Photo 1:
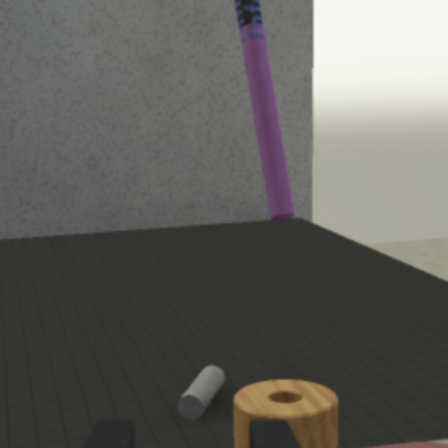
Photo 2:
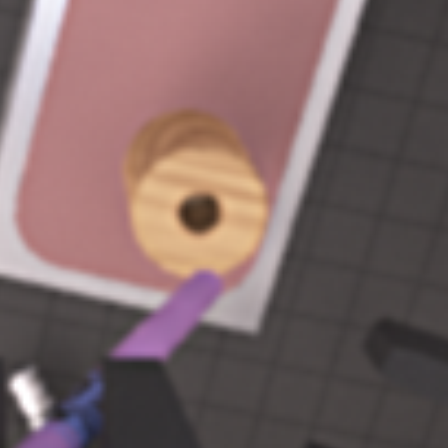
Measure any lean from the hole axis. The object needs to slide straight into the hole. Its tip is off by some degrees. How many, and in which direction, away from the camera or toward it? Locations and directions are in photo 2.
9 degrees, away from the camera.
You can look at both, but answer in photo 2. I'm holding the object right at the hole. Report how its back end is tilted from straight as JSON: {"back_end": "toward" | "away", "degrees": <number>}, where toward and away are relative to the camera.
{"back_end": "toward", "degrees": 9}
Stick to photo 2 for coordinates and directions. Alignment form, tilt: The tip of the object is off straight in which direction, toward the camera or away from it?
The tip is off straight by 9° away from the camera.
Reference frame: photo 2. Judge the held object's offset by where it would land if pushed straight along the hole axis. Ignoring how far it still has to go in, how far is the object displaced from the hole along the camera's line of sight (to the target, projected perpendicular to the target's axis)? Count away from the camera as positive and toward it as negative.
-1.7 mm
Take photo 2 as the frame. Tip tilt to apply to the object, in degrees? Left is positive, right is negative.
+20°
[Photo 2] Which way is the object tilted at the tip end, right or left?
Right
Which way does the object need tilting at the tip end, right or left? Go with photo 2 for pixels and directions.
Left
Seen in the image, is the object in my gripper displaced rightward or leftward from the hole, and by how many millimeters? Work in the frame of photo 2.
Leftward, 1.9 mm
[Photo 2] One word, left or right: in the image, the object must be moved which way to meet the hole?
right
